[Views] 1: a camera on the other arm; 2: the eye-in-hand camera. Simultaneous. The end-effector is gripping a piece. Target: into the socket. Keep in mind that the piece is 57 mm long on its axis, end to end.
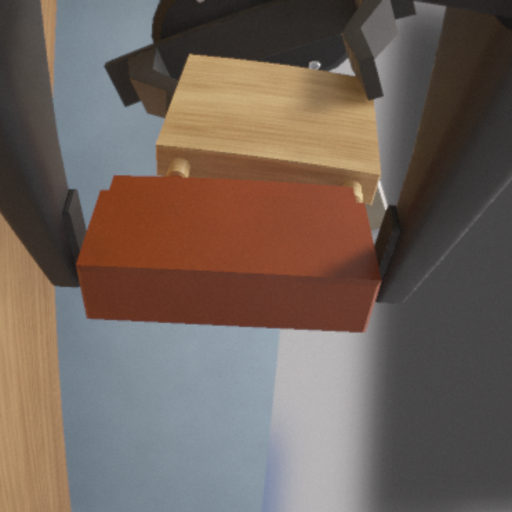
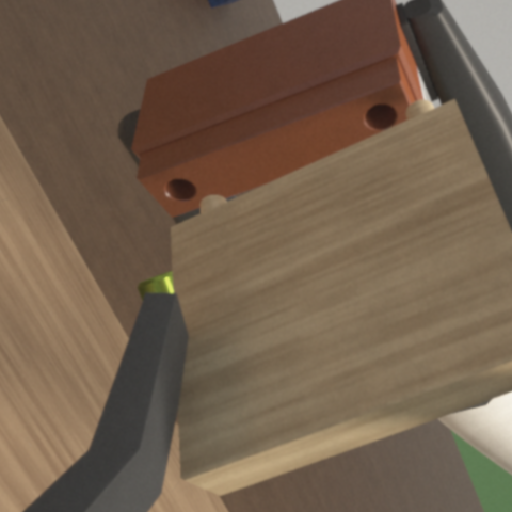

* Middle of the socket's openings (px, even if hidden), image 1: (232, 199)
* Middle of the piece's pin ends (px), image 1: (264, 191)
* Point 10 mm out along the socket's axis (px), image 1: (233, 177)
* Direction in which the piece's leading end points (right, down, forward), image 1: [-0.13, 0.80, -0.58]
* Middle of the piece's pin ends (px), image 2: (312, 157)
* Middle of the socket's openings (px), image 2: (276, 155)
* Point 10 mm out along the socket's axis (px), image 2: (276, 189)
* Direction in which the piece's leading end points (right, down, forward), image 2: [-0.19, -0.78, 0.60]
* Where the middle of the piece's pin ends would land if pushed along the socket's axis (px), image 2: (312, 142)
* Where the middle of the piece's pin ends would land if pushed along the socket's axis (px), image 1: (264, 201)
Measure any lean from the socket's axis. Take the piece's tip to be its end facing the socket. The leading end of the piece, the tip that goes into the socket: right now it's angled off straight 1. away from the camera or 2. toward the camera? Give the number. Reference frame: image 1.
1
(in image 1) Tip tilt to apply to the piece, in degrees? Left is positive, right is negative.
-5°
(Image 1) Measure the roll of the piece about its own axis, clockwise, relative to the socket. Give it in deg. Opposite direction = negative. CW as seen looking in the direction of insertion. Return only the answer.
-2
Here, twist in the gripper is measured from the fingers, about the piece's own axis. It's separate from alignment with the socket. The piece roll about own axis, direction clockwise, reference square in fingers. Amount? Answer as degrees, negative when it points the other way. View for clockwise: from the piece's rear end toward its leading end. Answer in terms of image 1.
-23
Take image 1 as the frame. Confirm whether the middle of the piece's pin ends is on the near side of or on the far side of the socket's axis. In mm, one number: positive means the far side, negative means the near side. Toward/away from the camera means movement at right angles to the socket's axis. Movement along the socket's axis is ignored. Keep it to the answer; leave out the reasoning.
0
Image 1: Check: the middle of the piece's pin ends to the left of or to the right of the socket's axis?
Right
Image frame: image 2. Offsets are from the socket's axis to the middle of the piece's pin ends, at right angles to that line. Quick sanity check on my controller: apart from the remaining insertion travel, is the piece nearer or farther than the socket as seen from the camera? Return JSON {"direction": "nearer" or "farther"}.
{"direction": "nearer"}
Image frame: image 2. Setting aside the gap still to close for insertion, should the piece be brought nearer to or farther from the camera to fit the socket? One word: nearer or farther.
farther
